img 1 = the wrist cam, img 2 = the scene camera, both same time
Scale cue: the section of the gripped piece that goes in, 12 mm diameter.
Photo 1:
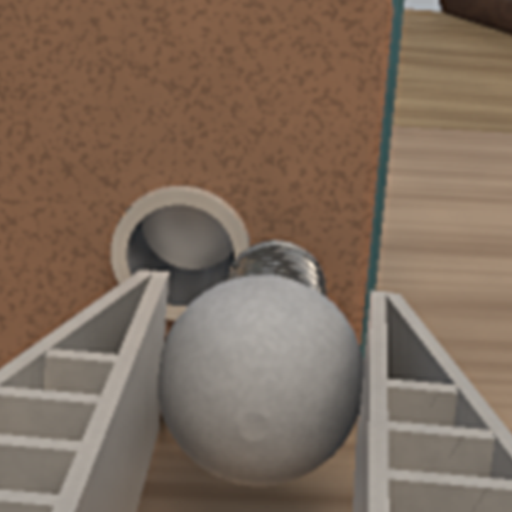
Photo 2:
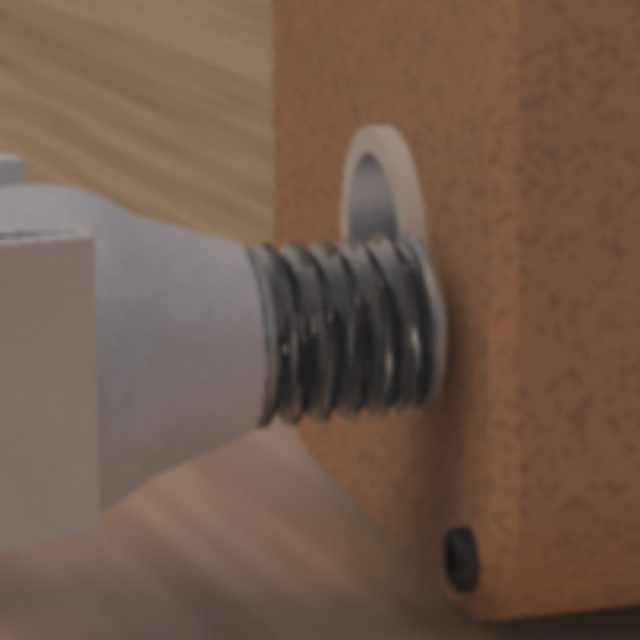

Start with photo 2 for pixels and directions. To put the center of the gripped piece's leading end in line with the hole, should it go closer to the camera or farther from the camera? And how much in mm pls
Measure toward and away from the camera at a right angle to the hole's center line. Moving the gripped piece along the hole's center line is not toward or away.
11 mm farther
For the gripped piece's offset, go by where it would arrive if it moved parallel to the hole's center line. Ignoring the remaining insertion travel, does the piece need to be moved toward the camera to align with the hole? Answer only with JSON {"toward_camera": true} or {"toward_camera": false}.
{"toward_camera": false}
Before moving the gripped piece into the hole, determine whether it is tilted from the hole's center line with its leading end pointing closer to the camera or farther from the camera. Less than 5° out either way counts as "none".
none
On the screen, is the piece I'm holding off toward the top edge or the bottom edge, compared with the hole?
bottom
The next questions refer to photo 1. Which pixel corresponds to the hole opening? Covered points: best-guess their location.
[180, 256]
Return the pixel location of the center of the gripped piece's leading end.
[276, 286]
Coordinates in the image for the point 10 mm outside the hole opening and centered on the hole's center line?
[169, 288]
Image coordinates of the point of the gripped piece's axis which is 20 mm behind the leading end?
[265, 357]
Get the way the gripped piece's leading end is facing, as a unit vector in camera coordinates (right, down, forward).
[0.01, -0.27, 0.96]
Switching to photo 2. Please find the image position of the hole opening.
[373, 246]
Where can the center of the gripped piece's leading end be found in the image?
[422, 323]
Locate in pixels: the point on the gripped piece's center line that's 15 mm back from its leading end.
[195, 341]
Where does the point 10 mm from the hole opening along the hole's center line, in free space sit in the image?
[230, 256]
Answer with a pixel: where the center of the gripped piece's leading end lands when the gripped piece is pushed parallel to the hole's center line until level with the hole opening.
[424, 323]
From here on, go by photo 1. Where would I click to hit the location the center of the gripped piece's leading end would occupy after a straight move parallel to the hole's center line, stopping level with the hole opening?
[276, 285]
